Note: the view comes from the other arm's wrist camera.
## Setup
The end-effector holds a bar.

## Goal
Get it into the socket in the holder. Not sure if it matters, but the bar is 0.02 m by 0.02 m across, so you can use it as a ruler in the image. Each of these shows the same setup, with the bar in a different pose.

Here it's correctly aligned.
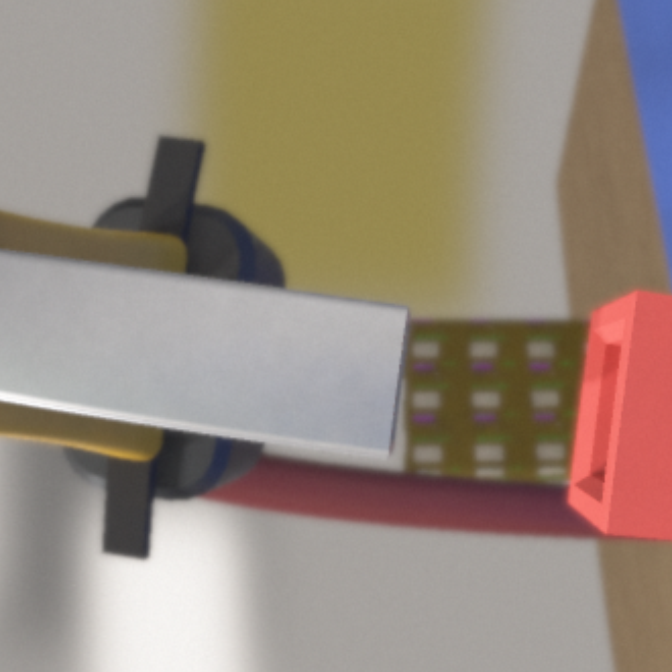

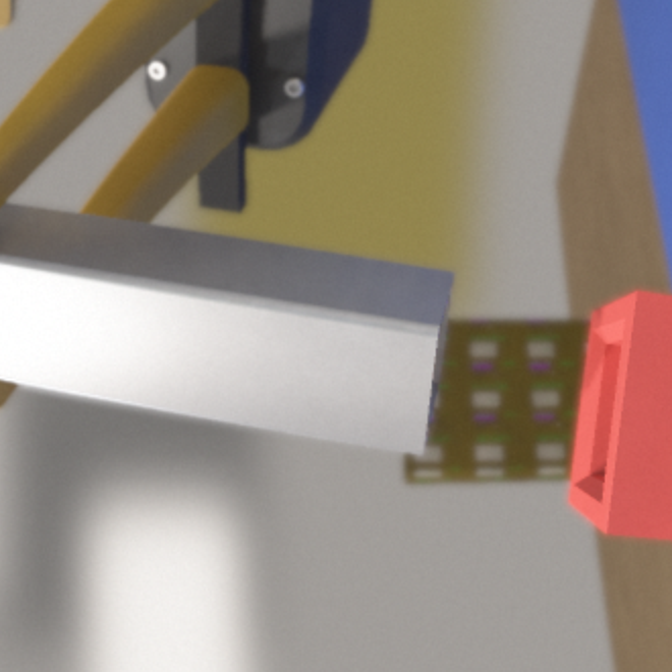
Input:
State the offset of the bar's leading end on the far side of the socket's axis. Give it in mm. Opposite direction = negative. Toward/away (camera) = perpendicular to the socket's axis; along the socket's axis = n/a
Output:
+1.2
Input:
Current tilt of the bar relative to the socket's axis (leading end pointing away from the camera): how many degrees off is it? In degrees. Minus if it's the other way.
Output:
-2.9

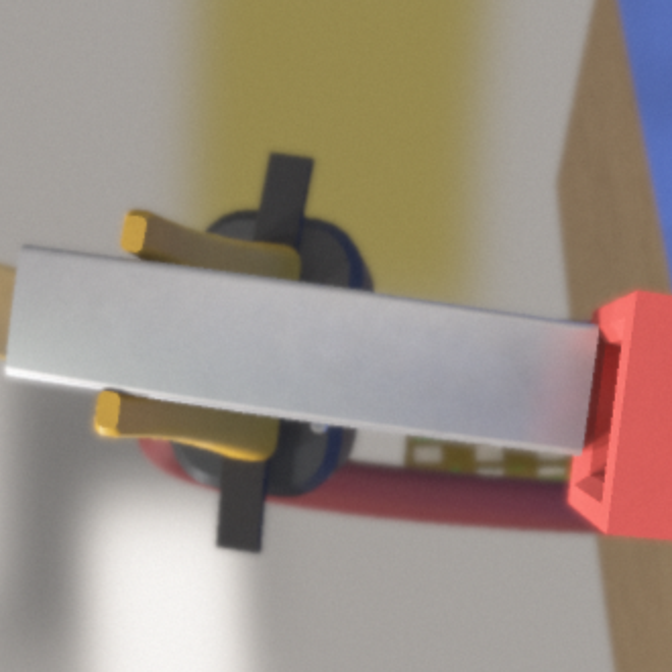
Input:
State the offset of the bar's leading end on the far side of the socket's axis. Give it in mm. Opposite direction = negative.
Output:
+16.1
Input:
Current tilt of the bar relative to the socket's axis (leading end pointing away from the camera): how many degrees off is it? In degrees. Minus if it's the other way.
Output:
0.0

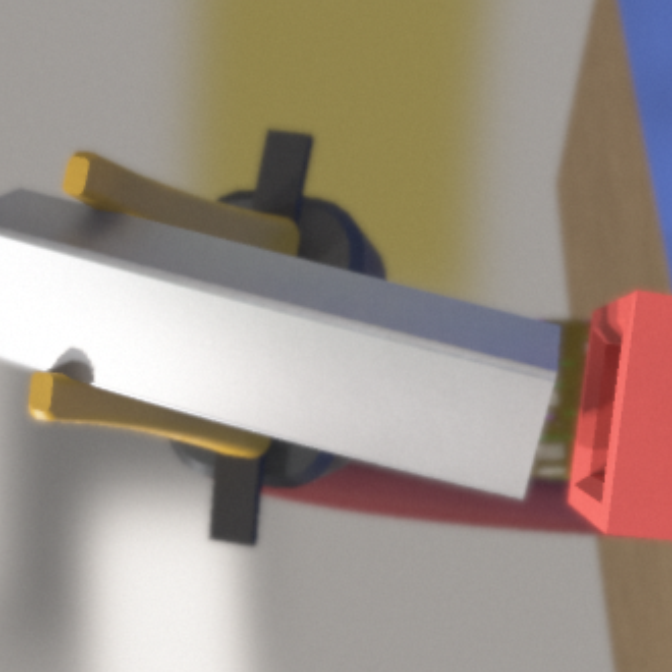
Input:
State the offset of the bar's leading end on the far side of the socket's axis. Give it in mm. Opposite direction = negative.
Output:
+2.2
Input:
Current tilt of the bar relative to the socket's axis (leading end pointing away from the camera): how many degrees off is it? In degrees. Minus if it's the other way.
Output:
-3.2

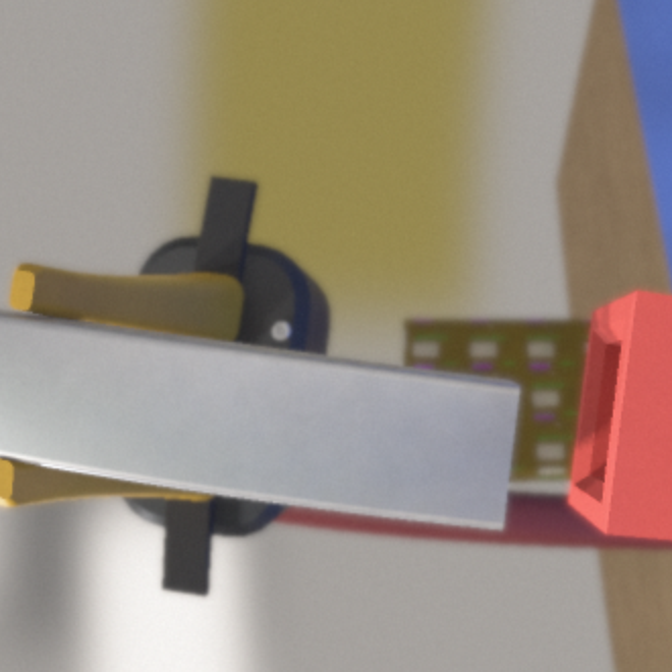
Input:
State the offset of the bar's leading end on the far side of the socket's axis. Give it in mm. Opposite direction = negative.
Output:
+4.5
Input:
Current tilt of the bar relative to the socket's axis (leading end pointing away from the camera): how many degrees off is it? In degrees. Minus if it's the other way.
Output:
+0.1

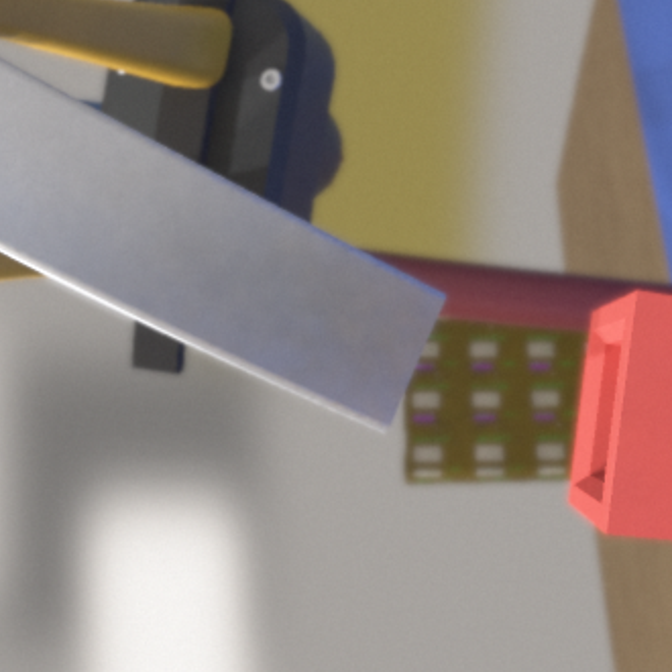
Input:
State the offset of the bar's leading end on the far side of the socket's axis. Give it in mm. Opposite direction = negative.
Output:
+0.8
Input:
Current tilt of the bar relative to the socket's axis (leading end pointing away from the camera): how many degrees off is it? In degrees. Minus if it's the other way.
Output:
+20.1

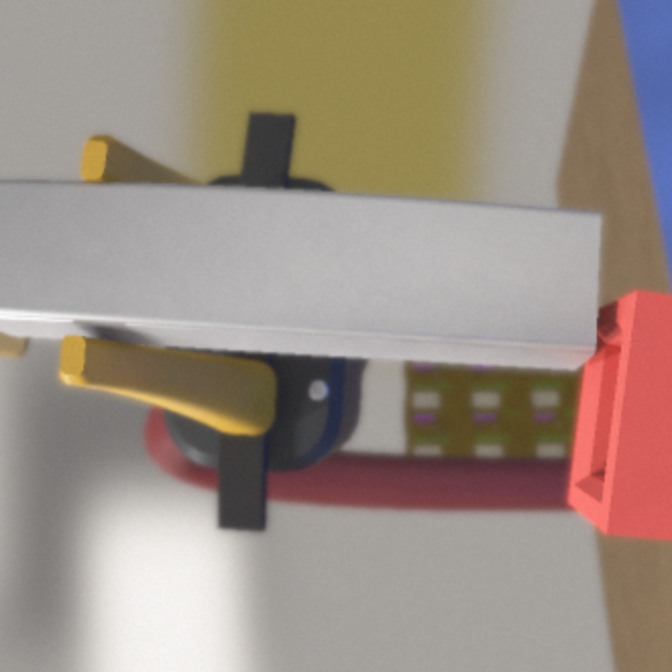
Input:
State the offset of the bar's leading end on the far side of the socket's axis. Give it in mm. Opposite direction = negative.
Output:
+3.6
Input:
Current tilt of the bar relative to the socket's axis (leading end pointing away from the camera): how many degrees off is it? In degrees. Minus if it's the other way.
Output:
-0.6

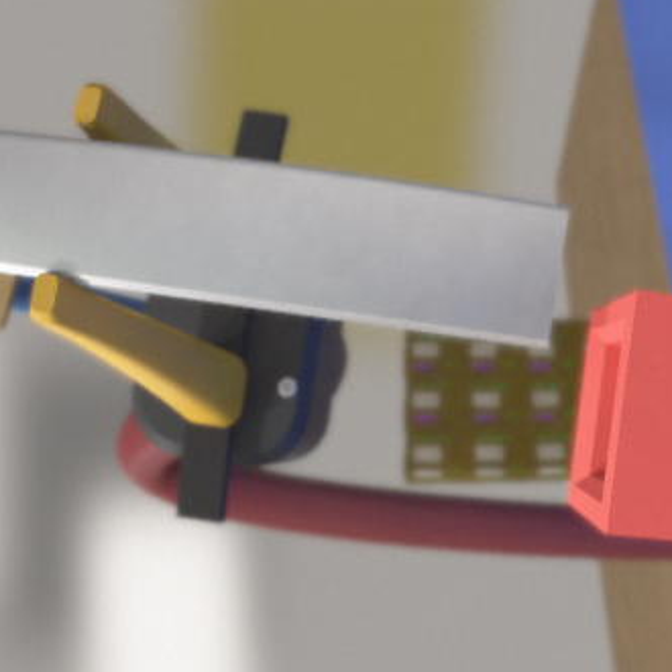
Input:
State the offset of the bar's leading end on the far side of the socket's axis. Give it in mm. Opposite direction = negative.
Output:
+6.8
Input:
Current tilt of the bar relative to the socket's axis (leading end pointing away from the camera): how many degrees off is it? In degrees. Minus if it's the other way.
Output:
0.0
